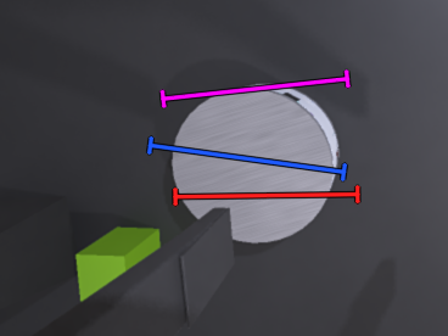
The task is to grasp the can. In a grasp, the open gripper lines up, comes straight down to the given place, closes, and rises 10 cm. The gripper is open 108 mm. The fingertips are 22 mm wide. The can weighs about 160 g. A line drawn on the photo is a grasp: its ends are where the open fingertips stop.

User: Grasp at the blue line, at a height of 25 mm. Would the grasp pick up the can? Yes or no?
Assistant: Yes
